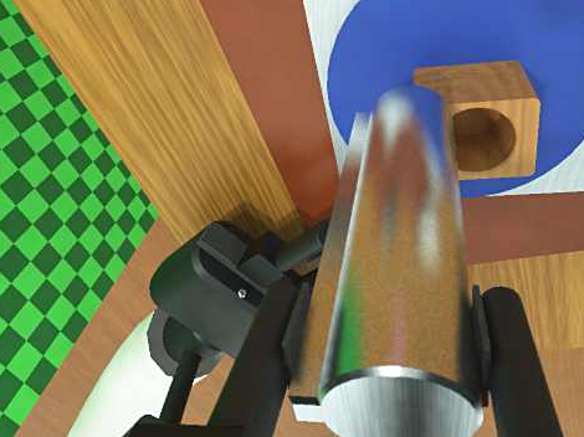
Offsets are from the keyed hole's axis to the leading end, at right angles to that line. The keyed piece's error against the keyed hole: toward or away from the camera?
Toward
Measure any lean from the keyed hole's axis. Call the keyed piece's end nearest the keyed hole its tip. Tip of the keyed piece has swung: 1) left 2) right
2
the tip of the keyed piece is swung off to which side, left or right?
right
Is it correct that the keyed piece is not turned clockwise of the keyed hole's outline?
No
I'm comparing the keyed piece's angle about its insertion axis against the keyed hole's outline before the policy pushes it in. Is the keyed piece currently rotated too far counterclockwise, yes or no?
No.
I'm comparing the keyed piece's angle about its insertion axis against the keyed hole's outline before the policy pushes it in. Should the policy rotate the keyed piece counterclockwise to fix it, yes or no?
Yes.
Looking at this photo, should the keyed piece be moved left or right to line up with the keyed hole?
It should be moved right.
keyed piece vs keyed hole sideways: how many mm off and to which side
29 mm, left
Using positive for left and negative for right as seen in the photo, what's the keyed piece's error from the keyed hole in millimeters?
+29 mm
